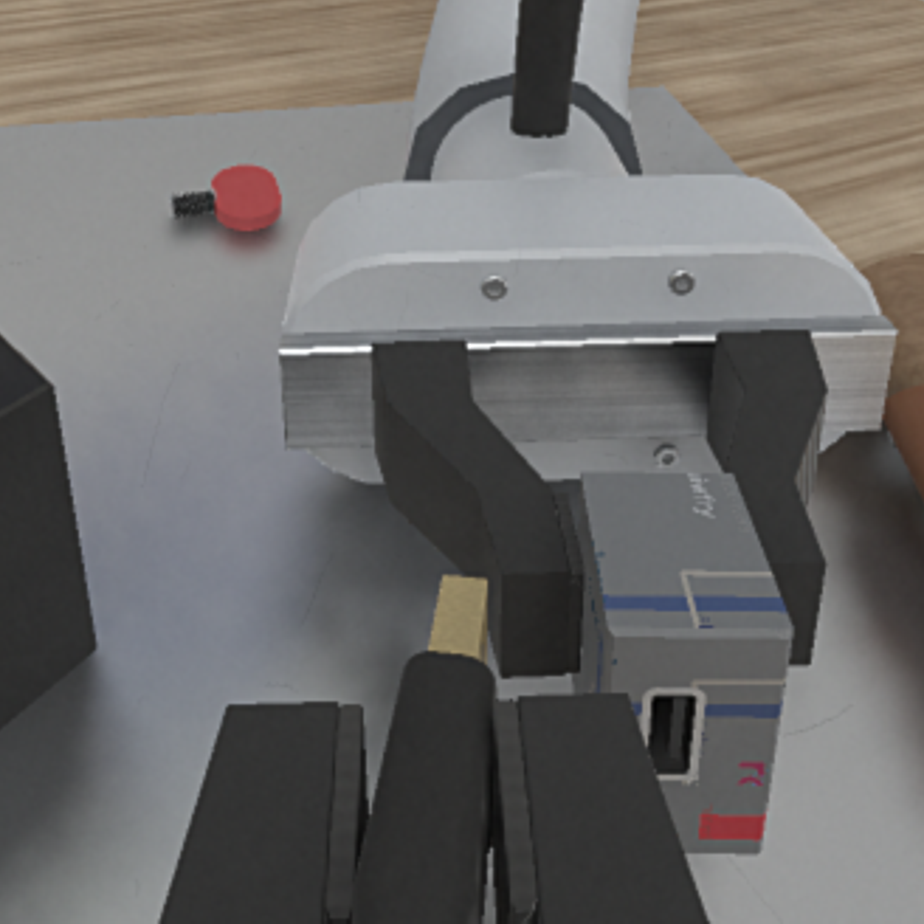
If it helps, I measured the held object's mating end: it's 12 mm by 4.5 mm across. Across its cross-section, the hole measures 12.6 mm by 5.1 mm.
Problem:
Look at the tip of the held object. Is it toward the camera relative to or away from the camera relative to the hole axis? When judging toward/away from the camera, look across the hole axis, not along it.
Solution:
toward

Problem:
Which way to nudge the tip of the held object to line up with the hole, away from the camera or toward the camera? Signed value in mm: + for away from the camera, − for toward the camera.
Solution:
27.2

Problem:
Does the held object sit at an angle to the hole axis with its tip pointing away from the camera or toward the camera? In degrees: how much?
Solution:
away, 10 degrees

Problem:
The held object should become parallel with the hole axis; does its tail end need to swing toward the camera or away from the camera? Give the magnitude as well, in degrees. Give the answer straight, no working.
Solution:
away, 10 degrees

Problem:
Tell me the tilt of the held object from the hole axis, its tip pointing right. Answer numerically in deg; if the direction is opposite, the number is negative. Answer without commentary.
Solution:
6

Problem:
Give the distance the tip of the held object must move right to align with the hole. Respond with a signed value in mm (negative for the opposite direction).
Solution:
20.2

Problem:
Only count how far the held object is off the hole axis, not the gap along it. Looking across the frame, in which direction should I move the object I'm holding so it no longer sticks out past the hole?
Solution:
To the right.
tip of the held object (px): (464, 629)
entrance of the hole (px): (670, 735)
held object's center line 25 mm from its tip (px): (427, 873)
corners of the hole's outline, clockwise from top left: (651, 694), (697, 694), (688, 774), (645, 773)
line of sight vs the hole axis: 53 degrees
